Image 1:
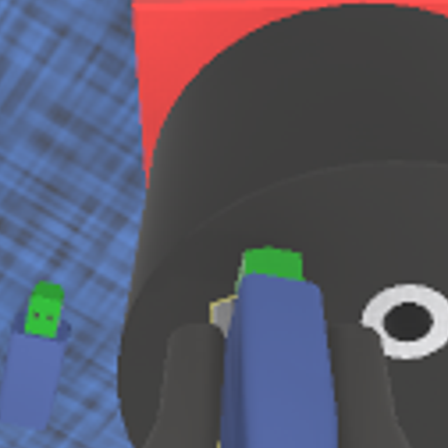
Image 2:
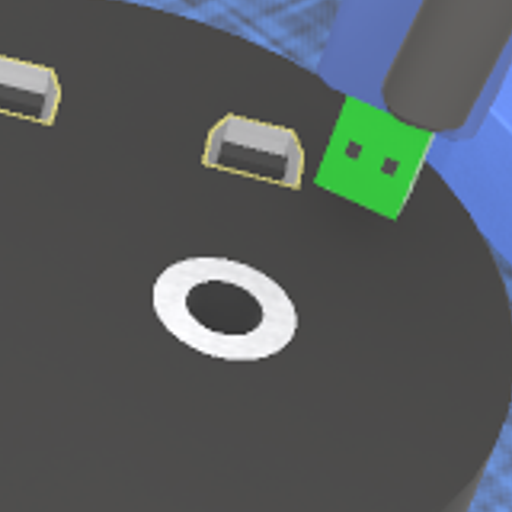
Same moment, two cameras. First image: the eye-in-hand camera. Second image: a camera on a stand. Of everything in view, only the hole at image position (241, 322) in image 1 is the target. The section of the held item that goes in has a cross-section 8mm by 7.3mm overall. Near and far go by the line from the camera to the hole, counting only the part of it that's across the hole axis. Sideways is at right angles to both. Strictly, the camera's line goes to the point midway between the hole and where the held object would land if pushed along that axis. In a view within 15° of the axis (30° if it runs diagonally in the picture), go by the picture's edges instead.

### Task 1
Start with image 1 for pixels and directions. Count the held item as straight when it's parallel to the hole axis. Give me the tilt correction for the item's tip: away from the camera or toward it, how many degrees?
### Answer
Toward the camera, 2.3°

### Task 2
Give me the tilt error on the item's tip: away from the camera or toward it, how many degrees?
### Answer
Away from the camera, 2.3°

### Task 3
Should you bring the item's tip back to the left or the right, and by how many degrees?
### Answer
The right, 1.5°

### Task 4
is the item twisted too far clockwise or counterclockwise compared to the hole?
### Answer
clockwise

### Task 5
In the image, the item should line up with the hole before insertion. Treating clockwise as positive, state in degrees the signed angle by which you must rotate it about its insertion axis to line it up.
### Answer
-13.6°

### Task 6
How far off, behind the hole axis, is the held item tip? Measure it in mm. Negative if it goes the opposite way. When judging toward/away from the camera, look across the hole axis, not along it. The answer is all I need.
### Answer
-10

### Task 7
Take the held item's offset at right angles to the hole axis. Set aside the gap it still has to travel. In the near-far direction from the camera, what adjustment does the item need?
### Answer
Move it farther from the camera.

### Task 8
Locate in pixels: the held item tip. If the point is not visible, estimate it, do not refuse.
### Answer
(267, 272)

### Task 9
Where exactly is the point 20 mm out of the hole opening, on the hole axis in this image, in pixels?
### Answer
(239, 419)

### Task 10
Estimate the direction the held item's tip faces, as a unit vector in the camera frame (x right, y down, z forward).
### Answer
[0.06, -0.44, 0.90]

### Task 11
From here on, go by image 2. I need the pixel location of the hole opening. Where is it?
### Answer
(255, 149)

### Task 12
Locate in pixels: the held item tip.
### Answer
(366, 181)

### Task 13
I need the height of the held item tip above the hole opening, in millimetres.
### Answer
2 mm

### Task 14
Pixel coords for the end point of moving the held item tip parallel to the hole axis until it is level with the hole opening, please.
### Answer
(359, 201)

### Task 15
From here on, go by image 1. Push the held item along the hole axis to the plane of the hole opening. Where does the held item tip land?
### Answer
(266, 261)
